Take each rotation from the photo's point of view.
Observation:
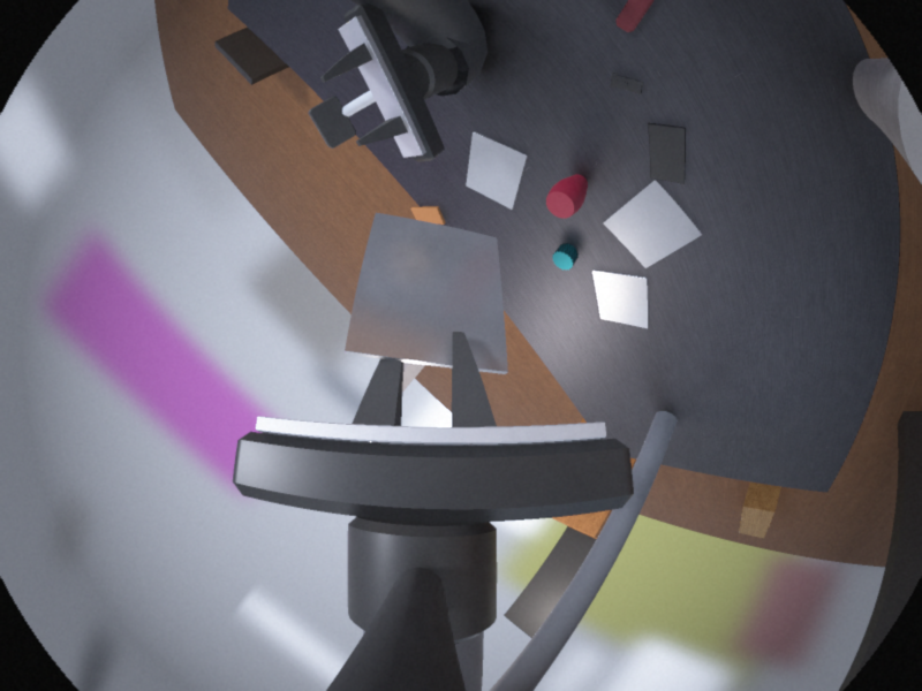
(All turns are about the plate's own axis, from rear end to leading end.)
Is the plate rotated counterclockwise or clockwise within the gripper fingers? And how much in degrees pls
17° clockwise
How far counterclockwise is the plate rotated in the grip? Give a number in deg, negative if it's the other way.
-17
